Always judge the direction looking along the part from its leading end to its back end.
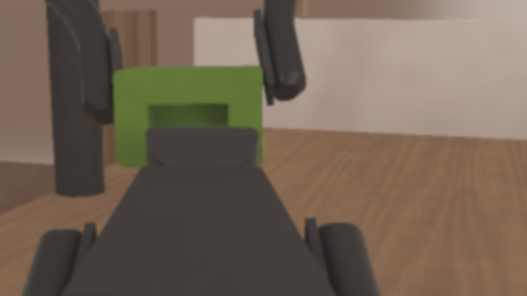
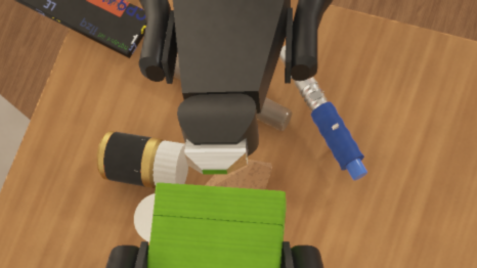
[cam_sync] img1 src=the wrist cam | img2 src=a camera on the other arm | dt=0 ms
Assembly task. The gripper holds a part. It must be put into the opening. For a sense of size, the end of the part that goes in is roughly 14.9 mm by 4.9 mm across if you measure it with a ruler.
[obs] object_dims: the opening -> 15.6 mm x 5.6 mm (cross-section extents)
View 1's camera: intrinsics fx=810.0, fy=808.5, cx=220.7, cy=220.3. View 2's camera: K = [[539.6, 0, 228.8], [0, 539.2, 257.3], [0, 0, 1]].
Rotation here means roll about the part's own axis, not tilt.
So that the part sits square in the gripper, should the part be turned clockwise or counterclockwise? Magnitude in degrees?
2° clockwise
